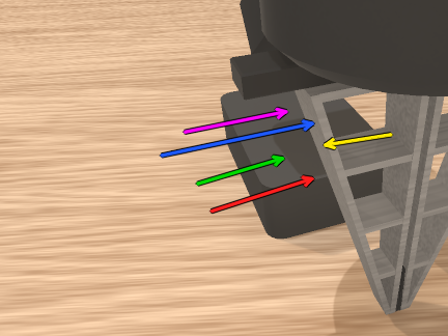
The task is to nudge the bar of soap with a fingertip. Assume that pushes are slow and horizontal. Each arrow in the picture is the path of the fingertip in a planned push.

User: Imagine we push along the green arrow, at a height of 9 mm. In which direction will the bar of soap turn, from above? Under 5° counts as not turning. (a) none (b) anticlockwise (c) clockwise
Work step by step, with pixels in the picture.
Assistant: The push goes from (198, 183) to (282, 158).
In the picture, it goes mostly right.
The center of mass is at (299, 146). Projected to the push's height, it's at (300, 153).
The push's line passes through the center of mass.
Pushing right, through the center of mass, slides it with almost no turn.
Answer: a
